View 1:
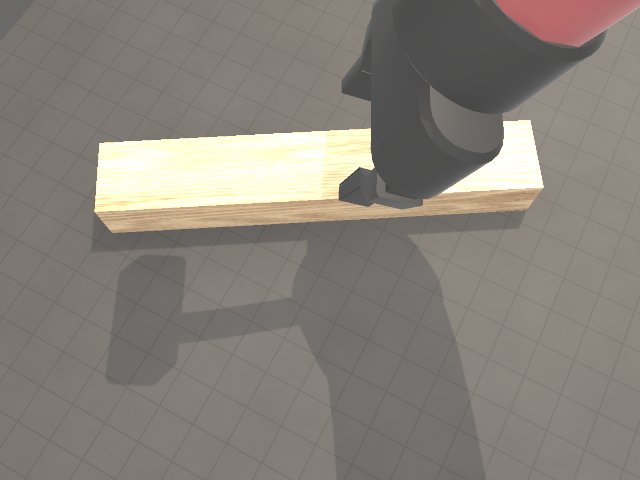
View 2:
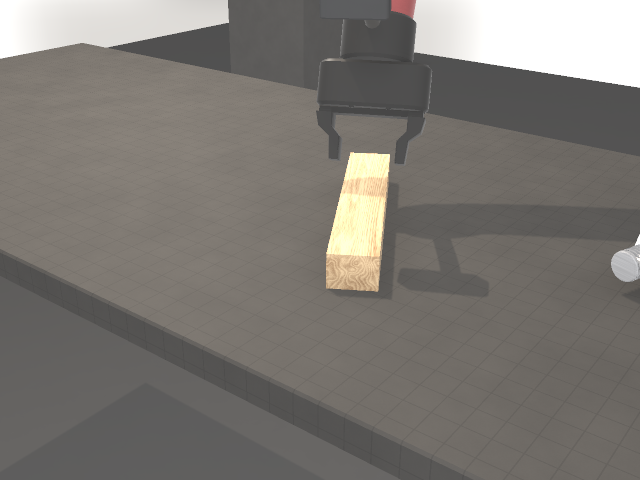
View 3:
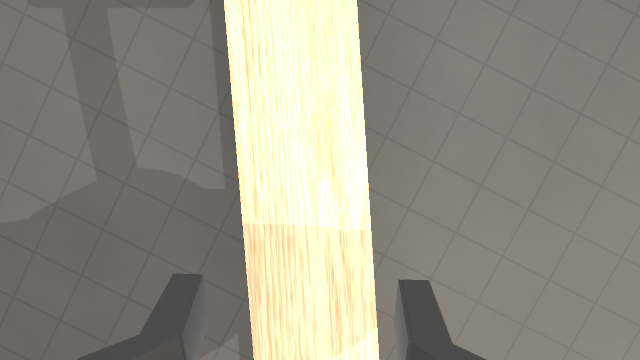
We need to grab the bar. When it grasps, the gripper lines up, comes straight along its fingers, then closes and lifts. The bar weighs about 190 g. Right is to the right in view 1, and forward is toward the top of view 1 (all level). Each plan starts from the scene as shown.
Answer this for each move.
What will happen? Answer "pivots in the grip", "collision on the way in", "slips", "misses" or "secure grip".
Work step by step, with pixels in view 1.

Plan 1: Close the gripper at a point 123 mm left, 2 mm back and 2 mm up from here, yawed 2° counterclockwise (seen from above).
Open fingertips: (119, 98) and (108, 189)
Their height above the table: 61 mm
Way in: clear.
Between the pads: nothing. They close 28 mm short of it.
Answer: misses

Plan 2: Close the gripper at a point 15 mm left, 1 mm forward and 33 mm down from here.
Open fingertips: (323, 212) and (326, 128)
Their height above the table: 26 mm
Way in: clear.
The fingers overlap it by 10 mm from their tips.
Width at the pads: 43 mm
Once gripped, the pads press on it about 5° from head-on.
Weight: about 190 g
Center of mass: (318, 177)
The pads can hold that.
Answer: secure grip

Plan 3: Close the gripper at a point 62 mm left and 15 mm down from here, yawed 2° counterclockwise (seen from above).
Open fingertips: (240, 113) and (237, 200)
Their height above the table: 43 mm
Way in: clear.
Between the pads: nothing. They close 9 mm short of it.
Answer: misses
